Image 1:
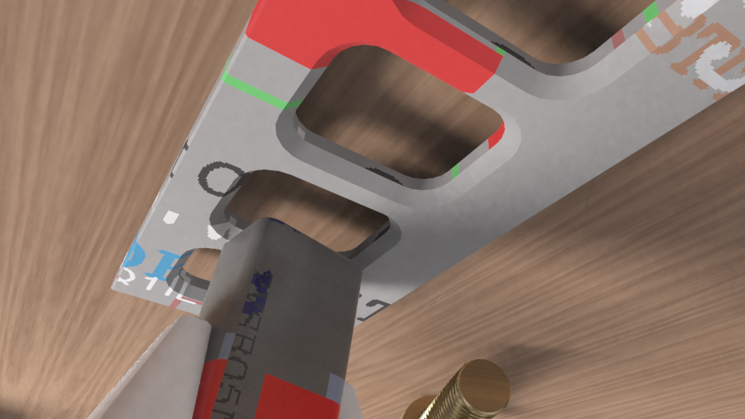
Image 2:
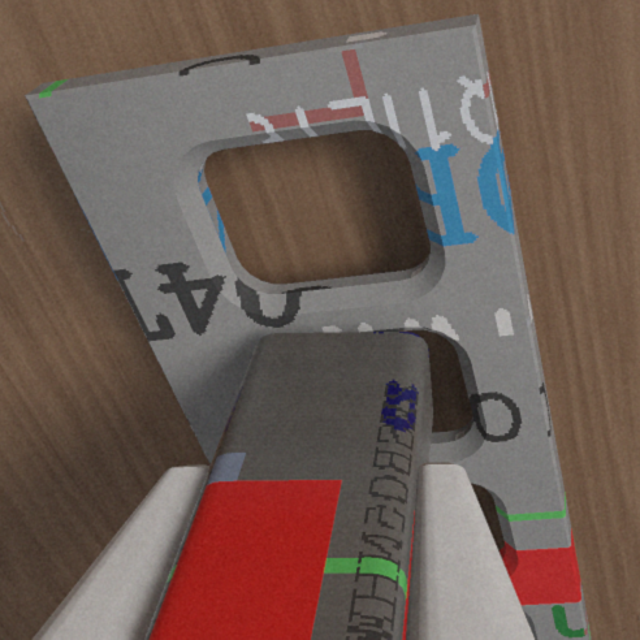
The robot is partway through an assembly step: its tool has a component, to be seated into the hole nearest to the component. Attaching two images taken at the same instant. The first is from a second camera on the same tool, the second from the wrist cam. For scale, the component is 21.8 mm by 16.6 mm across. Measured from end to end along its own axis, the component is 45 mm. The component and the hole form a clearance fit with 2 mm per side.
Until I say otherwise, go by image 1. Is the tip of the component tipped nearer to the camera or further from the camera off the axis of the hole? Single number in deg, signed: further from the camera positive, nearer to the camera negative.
2
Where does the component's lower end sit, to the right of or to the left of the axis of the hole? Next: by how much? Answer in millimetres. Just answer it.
Left, 1 mm
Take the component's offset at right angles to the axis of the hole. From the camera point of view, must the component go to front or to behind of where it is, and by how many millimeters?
To front, 6 mm
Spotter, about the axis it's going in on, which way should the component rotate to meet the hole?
Counterclockwise
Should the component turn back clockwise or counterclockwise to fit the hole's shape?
counterclockwise
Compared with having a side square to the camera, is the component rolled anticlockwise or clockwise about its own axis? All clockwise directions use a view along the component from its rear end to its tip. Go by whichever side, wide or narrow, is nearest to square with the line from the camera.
Clockwise
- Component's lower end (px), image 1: (293, 257)
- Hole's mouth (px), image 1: (305, 229)
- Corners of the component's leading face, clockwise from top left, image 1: (222, 247), (268, 213), (365, 268), (315, 294)
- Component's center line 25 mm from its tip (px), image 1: (258, 396)
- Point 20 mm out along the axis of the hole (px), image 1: (284, 340)
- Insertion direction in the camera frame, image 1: [0.08, -0.81, 0.58]
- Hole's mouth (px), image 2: (371, 404)
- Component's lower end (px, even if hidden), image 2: (347, 379)
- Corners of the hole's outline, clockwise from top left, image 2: (258, 354), (449, 335), (478, 450), (304, 464)
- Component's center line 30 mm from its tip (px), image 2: (303, 579)
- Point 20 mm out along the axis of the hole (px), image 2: (340, 522)
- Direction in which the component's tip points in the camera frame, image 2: [0.00, -0.55, 0.84]
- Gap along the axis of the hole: 2 mm
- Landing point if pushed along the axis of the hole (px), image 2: (350, 369)
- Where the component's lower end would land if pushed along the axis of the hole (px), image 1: (295, 247)
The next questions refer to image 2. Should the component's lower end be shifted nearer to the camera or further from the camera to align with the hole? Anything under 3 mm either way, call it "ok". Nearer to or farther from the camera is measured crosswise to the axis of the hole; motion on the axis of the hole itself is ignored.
Further
